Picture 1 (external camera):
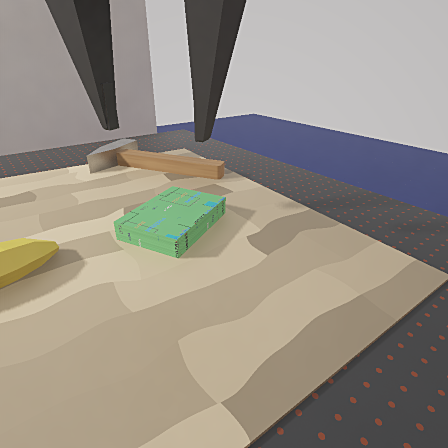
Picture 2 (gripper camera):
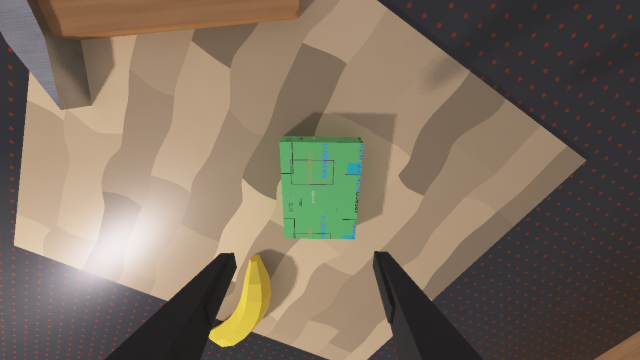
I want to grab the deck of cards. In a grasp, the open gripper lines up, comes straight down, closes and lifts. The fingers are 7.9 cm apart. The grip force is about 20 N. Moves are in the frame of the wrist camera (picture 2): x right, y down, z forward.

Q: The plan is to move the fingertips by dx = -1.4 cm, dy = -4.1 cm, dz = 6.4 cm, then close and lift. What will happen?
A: A finger hits the deck of cards on the way in.
